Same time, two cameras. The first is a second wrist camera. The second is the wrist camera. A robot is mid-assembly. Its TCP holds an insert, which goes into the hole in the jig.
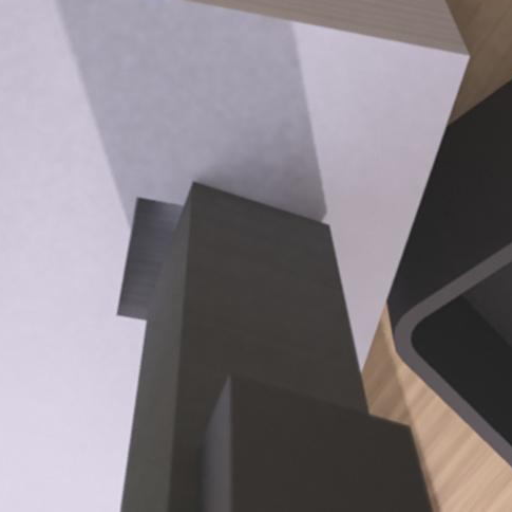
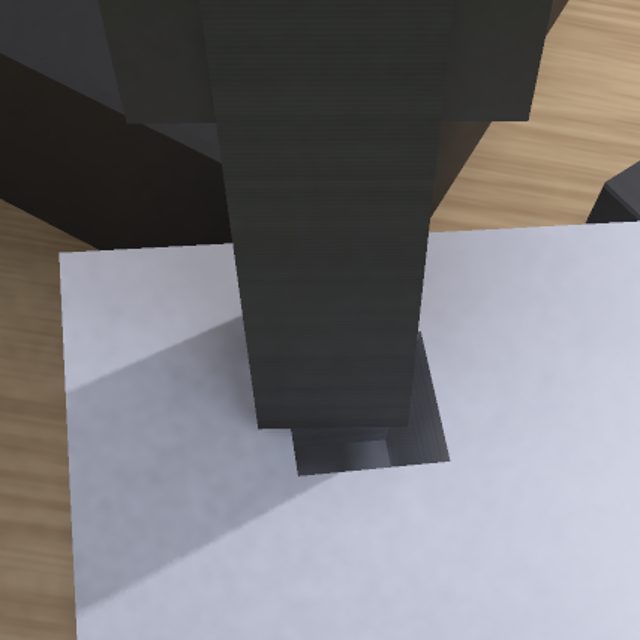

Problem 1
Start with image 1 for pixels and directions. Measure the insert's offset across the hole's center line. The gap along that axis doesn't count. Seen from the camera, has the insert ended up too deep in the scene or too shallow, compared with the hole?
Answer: Too shallow
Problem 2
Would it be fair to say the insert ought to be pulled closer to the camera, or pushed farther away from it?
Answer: pushed
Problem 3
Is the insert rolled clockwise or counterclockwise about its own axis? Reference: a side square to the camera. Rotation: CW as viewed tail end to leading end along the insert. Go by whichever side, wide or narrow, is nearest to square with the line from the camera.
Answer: Clockwise
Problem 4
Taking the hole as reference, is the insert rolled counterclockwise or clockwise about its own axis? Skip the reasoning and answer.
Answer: Clockwise
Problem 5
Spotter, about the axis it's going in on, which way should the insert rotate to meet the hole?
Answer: Counterclockwise
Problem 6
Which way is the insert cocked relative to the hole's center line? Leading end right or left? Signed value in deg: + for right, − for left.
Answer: -1
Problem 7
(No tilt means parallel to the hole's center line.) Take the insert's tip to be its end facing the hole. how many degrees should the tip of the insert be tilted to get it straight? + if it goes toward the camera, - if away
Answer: +7°
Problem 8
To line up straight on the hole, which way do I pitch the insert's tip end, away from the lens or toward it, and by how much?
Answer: Toward the lens, 7°
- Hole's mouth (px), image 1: (197, 270)
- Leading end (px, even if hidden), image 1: (237, 262)
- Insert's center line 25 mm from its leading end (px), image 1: (239, 360)
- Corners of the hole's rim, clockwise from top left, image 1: (136, 196), (284, 223), (253, 338), (116, 315)
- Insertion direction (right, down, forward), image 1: [0.03, -0.53, 0.85]
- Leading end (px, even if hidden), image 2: (332, 365)
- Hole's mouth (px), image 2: (362, 400)
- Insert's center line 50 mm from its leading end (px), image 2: (328, 115)
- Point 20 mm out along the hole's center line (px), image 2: (384, 321)
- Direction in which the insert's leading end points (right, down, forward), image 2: [-0.03, 0.51, 0.86]
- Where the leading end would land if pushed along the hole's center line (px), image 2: (331, 370)
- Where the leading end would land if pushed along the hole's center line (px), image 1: (237, 256)
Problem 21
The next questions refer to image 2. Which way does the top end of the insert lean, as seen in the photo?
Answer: Left
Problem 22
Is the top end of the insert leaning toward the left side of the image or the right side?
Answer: Left side
